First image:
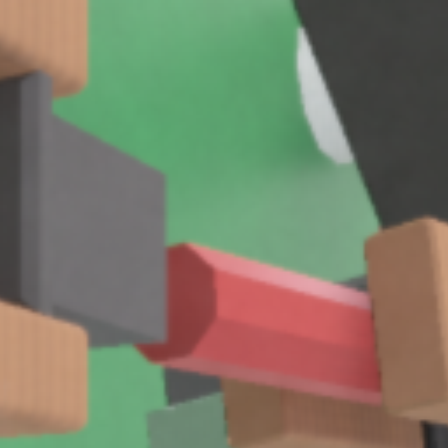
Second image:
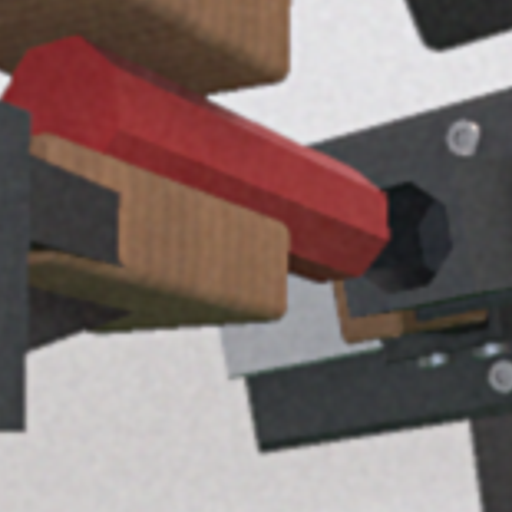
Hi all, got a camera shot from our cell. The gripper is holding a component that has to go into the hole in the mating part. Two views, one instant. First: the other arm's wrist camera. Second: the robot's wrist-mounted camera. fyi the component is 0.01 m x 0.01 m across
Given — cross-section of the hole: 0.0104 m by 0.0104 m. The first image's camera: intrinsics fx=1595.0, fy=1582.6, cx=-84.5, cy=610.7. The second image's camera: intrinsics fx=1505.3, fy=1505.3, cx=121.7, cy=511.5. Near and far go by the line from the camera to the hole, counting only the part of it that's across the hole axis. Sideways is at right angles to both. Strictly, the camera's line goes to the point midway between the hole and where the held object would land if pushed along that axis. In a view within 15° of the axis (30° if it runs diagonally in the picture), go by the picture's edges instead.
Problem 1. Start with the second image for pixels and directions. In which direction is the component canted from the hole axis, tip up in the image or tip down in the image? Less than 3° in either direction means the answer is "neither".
down
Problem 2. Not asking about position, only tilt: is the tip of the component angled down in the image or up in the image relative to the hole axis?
down
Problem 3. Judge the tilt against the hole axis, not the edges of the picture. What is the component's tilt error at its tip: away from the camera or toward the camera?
The tip is off by 2° toward the camera.
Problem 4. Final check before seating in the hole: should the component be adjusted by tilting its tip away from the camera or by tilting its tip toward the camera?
It should be adjusted by tilting its tip 2° away from the camera.
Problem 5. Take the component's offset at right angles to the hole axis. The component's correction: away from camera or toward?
Toward the camera.
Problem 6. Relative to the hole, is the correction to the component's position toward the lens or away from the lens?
Toward the lens
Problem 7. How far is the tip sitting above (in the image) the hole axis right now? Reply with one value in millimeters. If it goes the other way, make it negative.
1.2
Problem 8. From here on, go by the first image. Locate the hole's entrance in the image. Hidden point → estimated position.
[89, 267]
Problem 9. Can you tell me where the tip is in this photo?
[167, 303]
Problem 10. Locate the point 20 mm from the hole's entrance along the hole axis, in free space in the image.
[190, 306]
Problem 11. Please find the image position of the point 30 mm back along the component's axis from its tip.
[341, 343]
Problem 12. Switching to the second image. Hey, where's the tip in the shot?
[336, 227]
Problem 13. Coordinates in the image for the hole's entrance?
[399, 238]
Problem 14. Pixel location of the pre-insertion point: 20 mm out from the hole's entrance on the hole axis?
[313, 241]
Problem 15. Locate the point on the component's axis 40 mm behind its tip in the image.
[88, 127]
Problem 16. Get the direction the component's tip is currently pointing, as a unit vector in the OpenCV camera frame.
[0.55, 0.02, 0.83]
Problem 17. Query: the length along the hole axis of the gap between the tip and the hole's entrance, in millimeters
11.9 mm
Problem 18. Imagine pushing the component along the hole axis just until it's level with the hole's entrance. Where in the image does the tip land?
[385, 226]
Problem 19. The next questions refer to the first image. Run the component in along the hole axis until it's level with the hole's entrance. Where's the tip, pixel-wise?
[105, 279]
